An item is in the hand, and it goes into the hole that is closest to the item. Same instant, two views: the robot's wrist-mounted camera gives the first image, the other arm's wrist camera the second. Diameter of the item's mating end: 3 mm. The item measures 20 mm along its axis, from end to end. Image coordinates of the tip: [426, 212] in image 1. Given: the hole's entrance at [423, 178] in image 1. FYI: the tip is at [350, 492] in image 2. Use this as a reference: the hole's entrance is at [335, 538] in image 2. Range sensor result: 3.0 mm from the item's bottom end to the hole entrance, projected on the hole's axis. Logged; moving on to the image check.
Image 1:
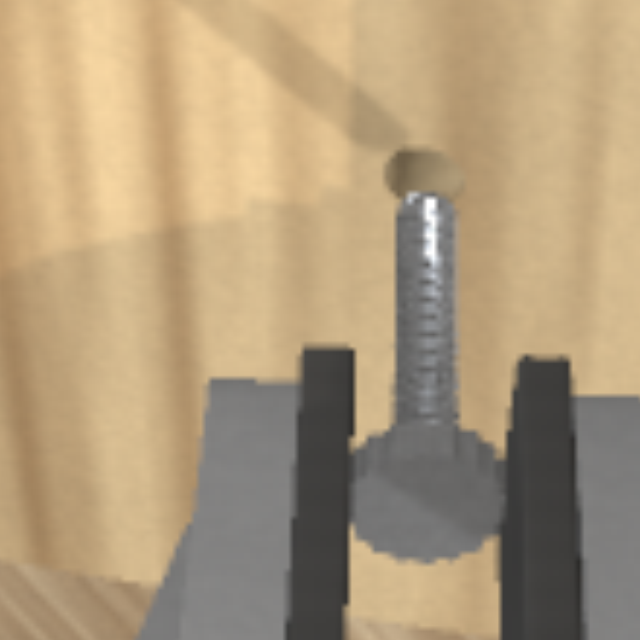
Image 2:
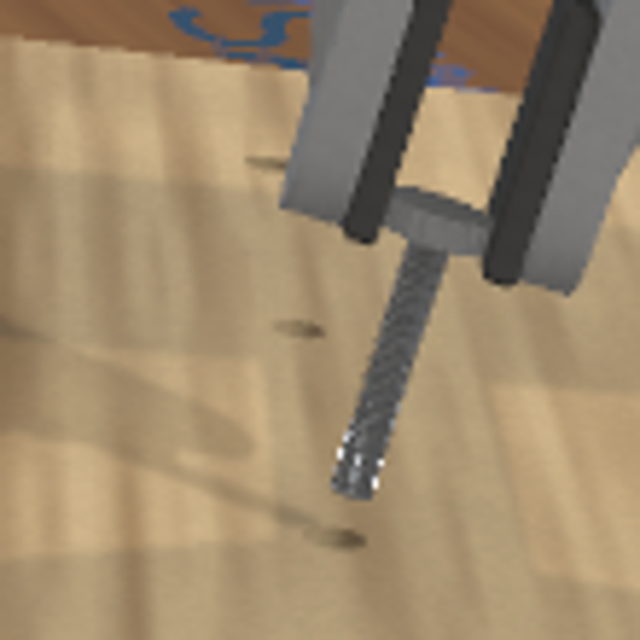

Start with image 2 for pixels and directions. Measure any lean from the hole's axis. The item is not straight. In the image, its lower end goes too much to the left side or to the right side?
left
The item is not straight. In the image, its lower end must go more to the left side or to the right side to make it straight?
right
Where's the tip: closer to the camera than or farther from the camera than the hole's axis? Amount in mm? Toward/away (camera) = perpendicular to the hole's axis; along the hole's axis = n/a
1 mm farther
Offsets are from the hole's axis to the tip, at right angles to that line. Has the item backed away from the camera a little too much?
Yes
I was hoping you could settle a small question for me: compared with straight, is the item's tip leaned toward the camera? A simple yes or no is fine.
Yes
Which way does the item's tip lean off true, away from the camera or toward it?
Toward
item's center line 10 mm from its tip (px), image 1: [426, 355]
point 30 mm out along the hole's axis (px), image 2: [395, 87]
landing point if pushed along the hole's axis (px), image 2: [344, 535]
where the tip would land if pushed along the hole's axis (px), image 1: [437, 171]
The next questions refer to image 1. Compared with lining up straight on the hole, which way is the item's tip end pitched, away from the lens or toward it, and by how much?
Away from the lens, 5°
